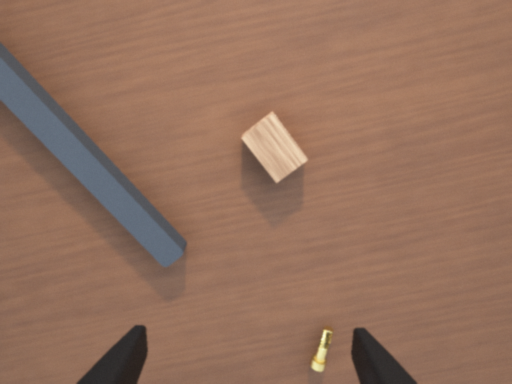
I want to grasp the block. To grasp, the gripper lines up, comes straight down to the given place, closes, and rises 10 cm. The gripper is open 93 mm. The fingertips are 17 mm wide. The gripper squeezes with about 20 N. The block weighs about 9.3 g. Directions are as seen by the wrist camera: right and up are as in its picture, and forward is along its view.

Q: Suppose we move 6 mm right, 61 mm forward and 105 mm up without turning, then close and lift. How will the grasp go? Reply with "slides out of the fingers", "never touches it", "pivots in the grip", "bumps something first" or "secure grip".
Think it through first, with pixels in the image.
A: Open fingertips: (185, 130) and (336, 132)
Their height above the table: 19 mm
Way in: clear.
Between the pads: nothing. They close 2 mm short of it.
Answer: never touches it
